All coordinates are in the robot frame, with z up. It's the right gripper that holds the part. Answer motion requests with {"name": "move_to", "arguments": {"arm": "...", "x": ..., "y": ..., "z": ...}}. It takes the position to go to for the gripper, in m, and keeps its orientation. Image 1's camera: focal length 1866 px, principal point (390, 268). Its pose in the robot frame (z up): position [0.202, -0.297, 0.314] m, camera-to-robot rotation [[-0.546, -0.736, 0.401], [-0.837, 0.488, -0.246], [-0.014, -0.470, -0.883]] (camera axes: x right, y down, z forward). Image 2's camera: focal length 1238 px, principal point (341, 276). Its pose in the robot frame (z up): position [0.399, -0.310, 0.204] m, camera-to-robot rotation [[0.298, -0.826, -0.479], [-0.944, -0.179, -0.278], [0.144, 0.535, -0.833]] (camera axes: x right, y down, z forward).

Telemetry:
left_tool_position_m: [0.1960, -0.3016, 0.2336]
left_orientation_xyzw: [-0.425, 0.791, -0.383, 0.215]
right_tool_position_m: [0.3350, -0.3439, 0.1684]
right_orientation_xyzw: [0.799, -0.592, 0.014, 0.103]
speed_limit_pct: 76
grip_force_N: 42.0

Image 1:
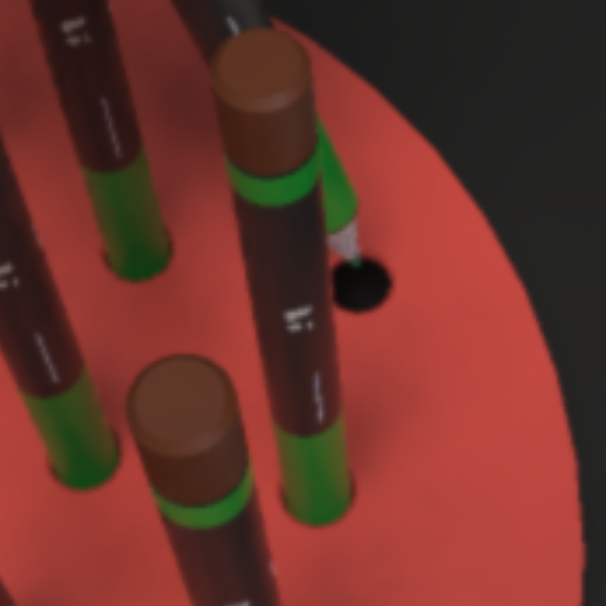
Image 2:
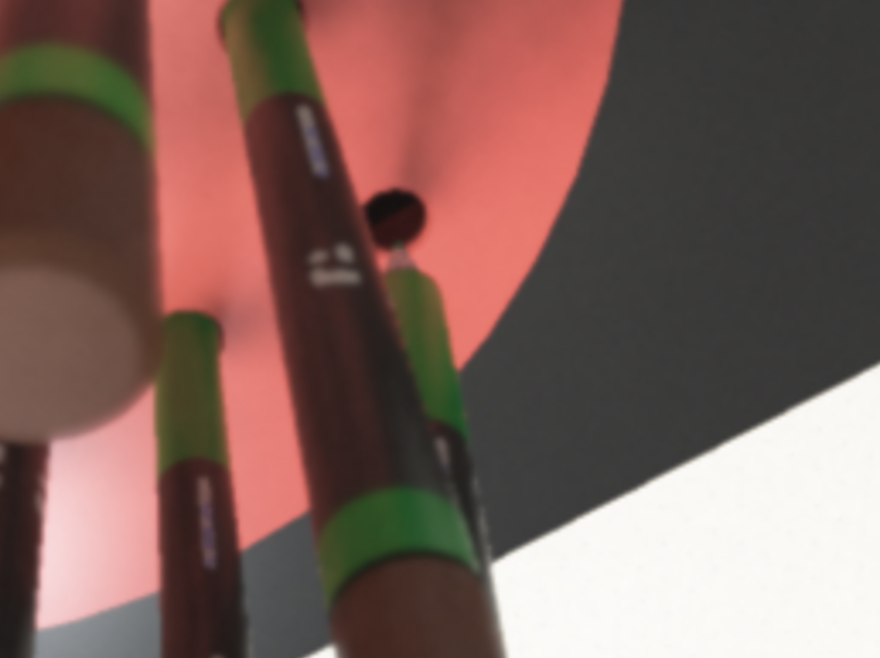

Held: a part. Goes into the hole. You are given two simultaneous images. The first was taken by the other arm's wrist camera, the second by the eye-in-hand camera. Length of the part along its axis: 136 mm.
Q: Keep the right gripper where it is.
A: {"name": "move_to", "arguments": {"arm": "right", "x": 0.3350, "y": -0.3439, "z": 0.1684}}
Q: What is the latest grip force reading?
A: 42.0 N
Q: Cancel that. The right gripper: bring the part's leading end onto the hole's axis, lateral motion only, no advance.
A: {"name": "move_to", "arguments": {"arm": "right", "x": 0.3352, "y": -0.3442, "z": 0.1684}}
